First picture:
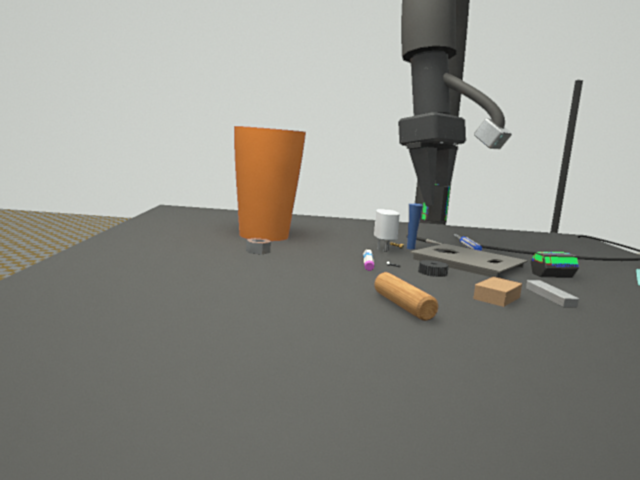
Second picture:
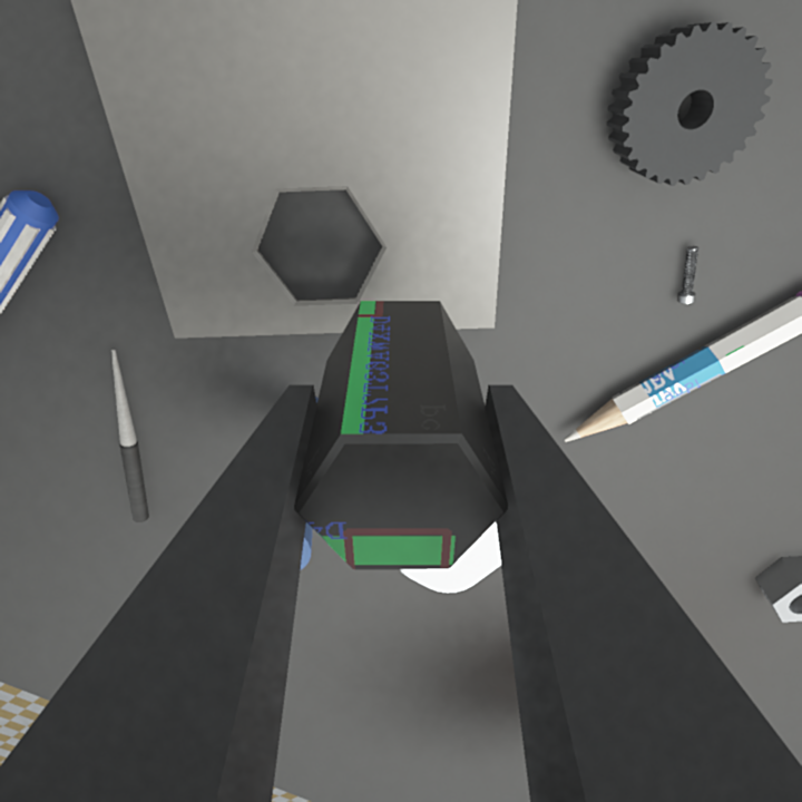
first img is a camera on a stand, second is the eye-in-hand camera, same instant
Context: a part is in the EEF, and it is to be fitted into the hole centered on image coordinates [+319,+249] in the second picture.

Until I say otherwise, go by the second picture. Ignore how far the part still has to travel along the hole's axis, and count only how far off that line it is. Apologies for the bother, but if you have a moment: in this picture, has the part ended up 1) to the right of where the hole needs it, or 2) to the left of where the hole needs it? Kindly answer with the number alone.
1
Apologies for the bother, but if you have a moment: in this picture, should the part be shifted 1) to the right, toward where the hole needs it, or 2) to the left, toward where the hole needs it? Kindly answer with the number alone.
2
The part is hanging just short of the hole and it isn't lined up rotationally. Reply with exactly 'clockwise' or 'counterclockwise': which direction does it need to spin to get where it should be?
counterclockwise
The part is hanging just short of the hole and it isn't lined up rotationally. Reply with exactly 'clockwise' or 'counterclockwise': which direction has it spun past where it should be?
clockwise
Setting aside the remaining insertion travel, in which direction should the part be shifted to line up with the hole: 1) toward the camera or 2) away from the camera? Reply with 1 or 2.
1
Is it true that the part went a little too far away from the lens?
Yes
